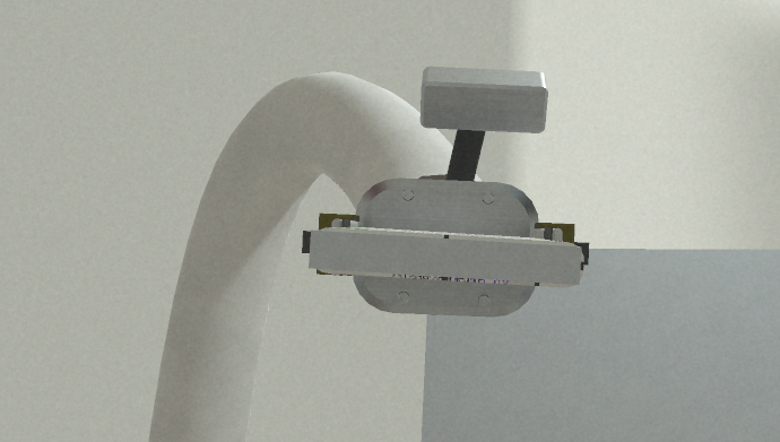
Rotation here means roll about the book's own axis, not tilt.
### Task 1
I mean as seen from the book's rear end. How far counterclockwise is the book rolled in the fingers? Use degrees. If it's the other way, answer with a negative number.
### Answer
1

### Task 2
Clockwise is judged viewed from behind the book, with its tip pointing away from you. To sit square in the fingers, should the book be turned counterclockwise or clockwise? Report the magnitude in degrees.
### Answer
clockwise, 1°

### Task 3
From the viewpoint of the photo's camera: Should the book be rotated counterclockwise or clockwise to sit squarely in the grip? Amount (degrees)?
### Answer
counterclockwise, 1°

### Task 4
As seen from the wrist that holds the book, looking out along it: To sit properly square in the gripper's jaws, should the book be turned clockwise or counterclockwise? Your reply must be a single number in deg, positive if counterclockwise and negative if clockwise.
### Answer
-1

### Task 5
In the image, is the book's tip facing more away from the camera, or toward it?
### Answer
toward
